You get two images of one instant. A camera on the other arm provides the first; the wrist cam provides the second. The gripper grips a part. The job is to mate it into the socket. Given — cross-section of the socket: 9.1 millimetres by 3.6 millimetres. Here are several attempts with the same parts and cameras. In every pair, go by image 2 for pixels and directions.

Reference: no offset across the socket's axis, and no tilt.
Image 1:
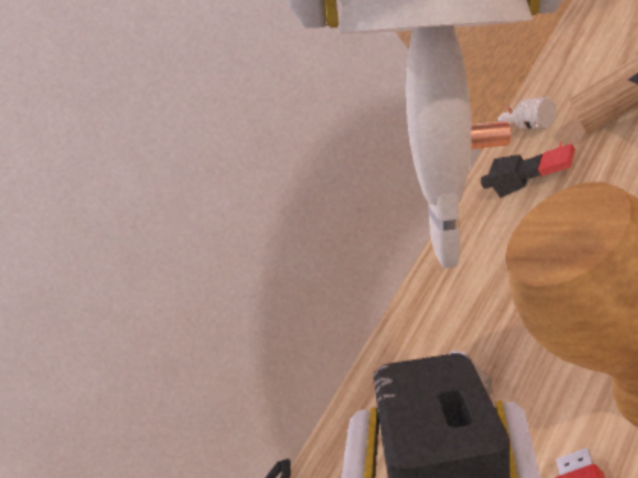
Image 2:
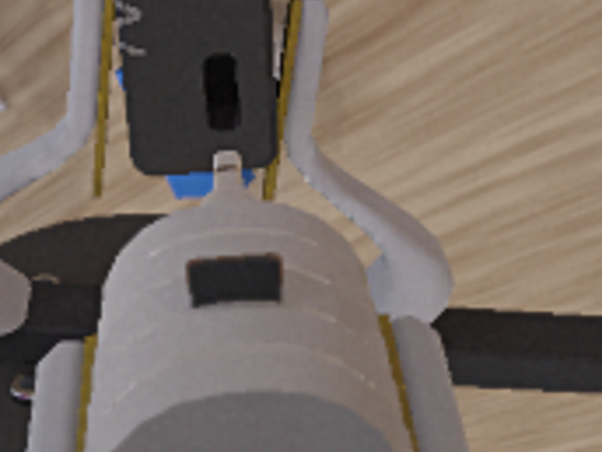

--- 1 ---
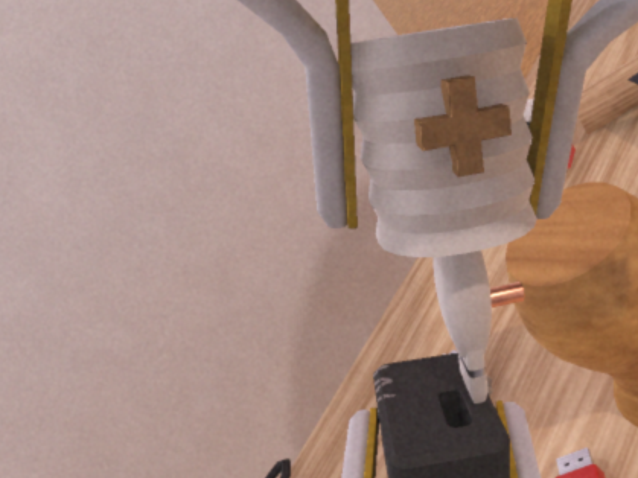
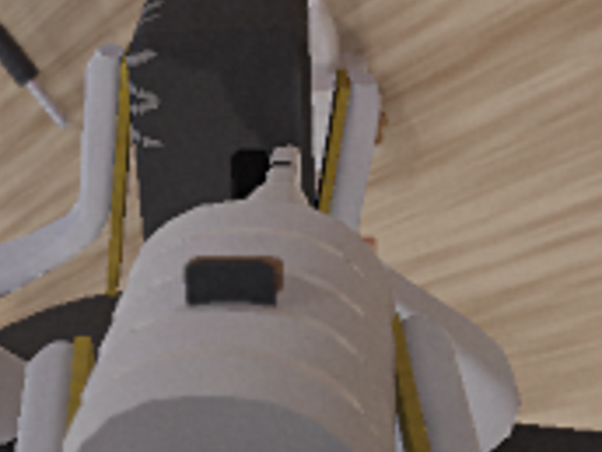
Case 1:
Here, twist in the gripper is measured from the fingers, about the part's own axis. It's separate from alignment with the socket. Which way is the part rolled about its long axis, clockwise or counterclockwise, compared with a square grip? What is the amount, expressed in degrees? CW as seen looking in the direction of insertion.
0°

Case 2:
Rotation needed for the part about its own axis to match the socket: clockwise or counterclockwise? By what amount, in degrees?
0°

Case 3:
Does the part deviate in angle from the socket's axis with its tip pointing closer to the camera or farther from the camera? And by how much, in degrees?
Closer, 1°
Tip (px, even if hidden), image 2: [289, 175]
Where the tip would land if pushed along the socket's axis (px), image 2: [289, 172]

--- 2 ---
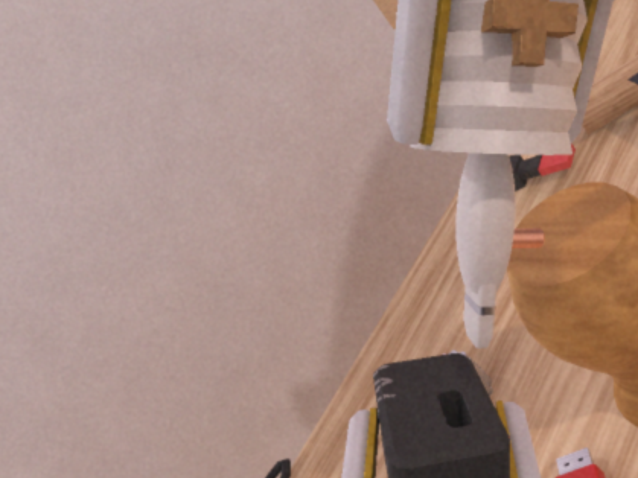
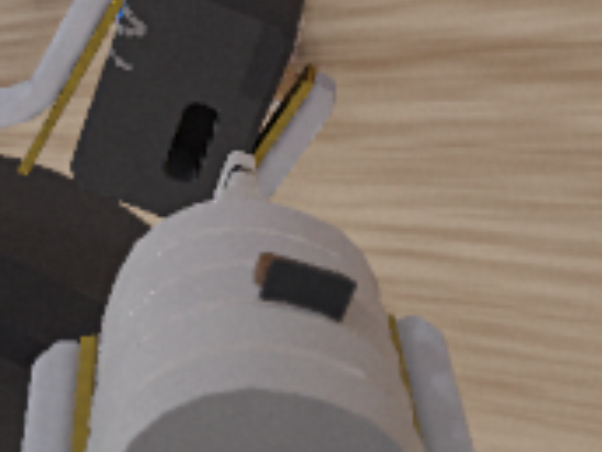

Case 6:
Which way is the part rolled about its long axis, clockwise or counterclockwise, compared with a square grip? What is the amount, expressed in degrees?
Clockwise, 22°

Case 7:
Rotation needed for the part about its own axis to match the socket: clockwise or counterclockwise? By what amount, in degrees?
Clockwise, 1°

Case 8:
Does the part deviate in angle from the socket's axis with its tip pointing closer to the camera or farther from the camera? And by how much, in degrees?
Farther, 6°
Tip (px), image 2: [229, 181]
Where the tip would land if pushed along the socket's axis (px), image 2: [240, 138]
